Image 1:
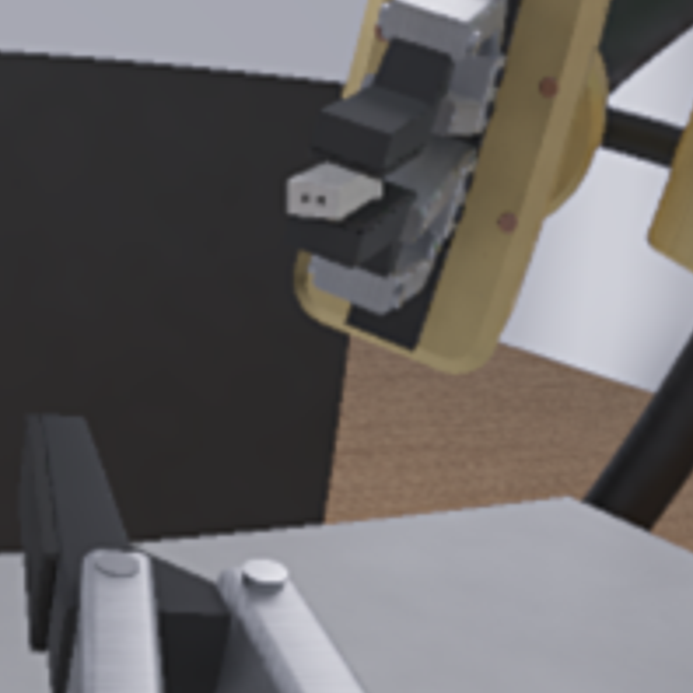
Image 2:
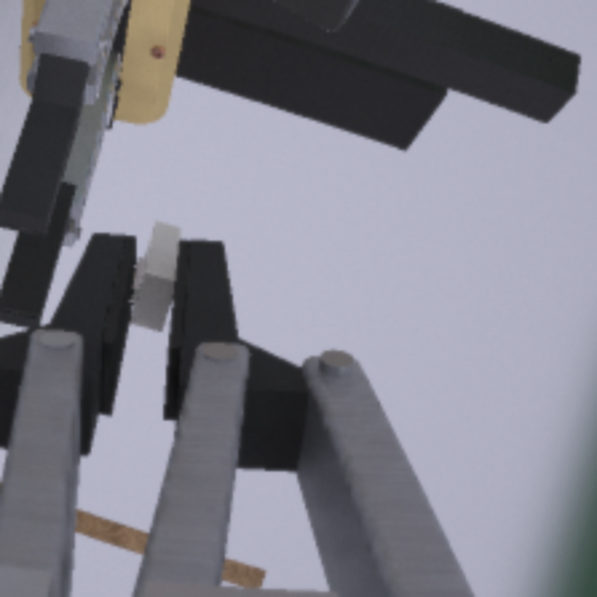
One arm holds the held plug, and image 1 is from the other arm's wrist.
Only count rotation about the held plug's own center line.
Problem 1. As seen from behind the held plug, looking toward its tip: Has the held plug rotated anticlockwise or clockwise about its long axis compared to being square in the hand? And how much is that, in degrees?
clockwise, 13°
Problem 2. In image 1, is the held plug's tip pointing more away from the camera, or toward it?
toward
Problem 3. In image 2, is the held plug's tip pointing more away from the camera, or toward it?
away
